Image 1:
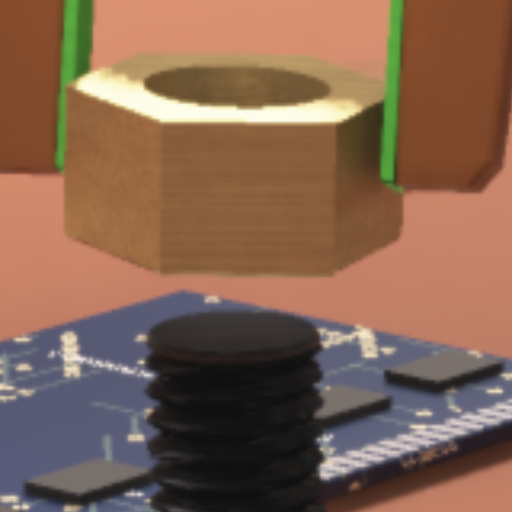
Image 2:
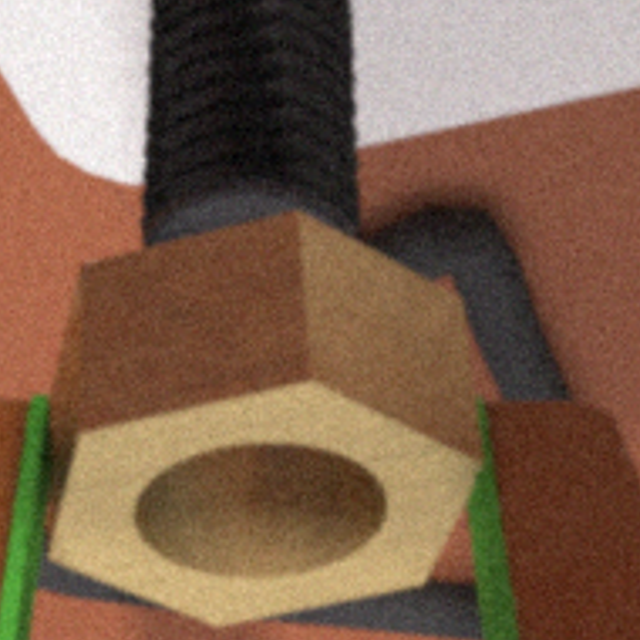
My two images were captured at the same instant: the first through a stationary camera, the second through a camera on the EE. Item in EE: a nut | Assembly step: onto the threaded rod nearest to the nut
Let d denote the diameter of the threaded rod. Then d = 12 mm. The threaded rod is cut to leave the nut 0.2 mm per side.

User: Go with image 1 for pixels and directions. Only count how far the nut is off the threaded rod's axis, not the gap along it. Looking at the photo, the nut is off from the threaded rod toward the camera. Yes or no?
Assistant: No

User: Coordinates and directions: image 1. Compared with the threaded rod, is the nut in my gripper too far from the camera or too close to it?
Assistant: It's too far from the camera.

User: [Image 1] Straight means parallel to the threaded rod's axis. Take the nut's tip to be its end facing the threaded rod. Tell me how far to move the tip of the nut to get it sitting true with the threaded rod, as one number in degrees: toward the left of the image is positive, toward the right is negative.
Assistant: -3°

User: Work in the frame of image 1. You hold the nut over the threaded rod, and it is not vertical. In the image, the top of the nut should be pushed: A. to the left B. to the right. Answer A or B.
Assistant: A
